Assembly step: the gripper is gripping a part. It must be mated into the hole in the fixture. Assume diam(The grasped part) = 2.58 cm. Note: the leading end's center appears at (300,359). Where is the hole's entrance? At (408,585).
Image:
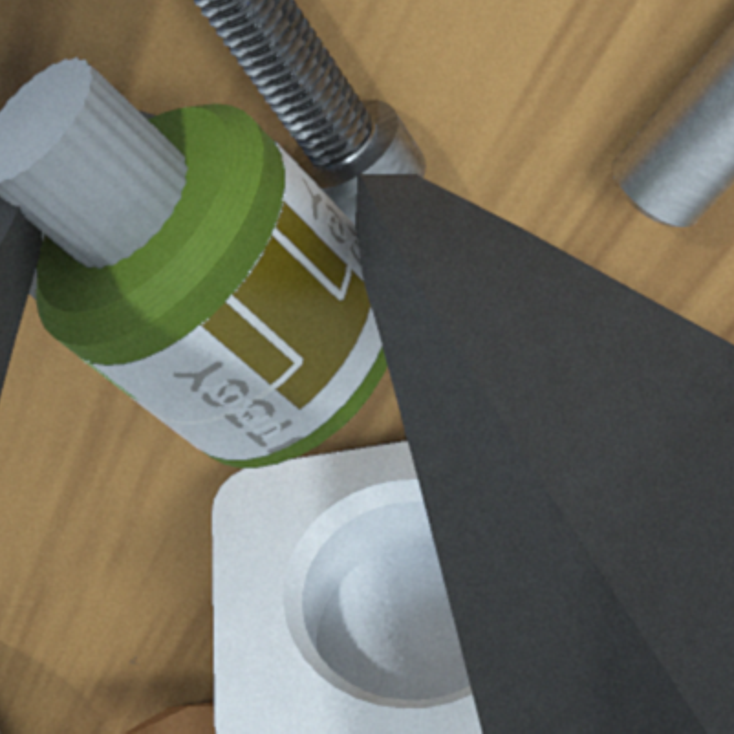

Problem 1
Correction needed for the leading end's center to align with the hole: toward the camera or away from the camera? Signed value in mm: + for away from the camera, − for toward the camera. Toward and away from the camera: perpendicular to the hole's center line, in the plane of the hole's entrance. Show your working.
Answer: Leading end at (300,359), hole at (408,585)
Gap along the axis ≈ 43.7 mm
Pushed straight in, it lands at (367,596)
Its miss has a component of 1.0 px toward the camera
Scale that way ≈ 7.32 px/mm
Offset = 1.0 / 7.32 = 0.1 mm
=> 0.1
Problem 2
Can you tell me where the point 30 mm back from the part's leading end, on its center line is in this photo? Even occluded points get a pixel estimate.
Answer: (96,177)
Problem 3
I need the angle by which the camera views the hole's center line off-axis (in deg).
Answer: 32°
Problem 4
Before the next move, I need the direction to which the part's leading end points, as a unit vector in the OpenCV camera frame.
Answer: [0.62, 0.56, 0.55]
